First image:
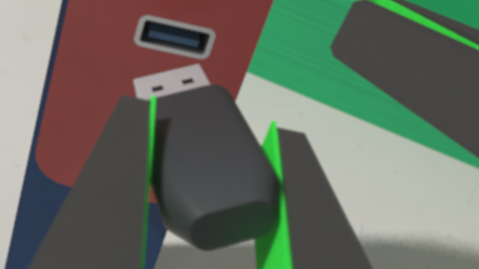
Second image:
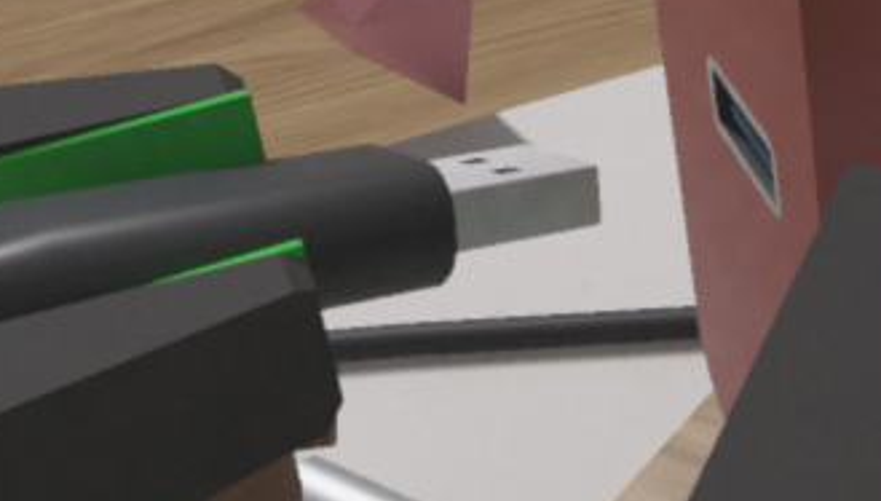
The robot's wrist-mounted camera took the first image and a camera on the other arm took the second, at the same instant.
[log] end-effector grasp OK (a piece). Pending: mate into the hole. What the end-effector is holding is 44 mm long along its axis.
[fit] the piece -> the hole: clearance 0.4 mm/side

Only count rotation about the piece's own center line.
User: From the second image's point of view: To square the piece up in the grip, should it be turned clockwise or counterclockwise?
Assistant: Clockwise
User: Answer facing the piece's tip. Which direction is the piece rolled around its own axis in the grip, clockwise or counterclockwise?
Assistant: Clockwise
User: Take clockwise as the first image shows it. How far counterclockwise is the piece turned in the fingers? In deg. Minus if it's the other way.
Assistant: 24
